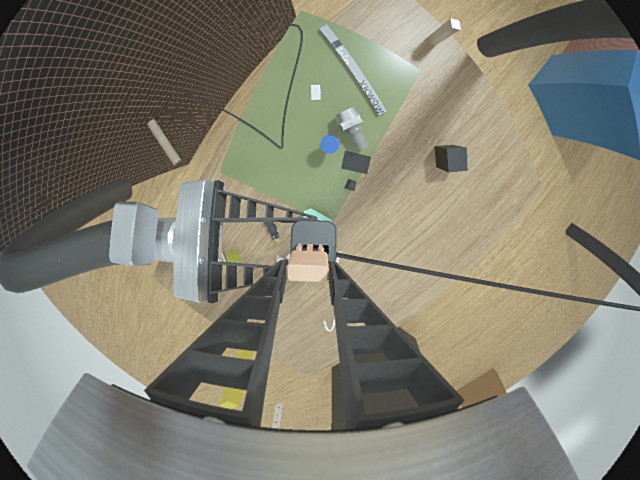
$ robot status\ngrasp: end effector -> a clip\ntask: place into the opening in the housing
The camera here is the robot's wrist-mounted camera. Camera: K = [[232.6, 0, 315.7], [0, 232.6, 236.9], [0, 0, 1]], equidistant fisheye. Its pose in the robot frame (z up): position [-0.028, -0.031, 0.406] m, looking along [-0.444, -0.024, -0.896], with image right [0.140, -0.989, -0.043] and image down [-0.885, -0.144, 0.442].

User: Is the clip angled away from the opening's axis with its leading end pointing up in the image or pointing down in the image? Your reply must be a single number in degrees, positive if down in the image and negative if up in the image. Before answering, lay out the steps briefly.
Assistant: Leading end at (310, 248)
30 mm back along its center line: (308, 265)
If it were straight, that would be at (310, 247)
The difference has a component of 18.5 px down in the image
At about 1.85 px/mm, that's 18.5 / 1.85 = 10.0 mm
Its back end leans asin(10.0 / 30) = 19° that way, so its leading end points up in the image
Answer: -19
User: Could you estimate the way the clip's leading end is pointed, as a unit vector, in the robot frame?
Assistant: [-0.19, 0.01, -0.98]
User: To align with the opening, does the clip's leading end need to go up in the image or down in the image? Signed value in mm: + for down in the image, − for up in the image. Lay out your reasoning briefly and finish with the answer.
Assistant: Leading end at (310, 248), opening at (315, 249)
Gap along the axis ≈ 2.4 mm
Pushed straight in, it lands at (310, 248)
Its miss has a component of 1.3 px up in the image
Scale that way ≈ 1.48 px/mm
Offset = 1.3 / 1.48 = 0.9 mm
Answer: 0.9
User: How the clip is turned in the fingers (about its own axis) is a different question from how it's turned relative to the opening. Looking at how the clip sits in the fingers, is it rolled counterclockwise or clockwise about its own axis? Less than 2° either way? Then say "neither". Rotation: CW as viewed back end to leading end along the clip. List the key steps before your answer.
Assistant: Across its leading end, its midline runs from (298, 247) to (321, 248)
Square in the fingers, that would run from (298, 247) to (321, 248)
So it's rolled about 0°
Answer: neither
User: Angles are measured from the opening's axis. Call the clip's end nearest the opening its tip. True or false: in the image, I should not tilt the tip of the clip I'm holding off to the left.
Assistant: False
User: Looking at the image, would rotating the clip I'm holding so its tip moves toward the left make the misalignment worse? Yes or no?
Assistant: No
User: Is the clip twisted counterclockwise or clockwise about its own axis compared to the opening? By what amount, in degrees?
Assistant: 0°
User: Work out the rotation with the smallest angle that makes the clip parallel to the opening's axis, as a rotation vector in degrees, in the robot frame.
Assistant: [0, 20, 0]
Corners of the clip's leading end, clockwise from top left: (298, 243), (322, 244), (321, 253), (298, 252)
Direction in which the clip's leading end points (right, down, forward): [0.01, -0.27, 0.96]
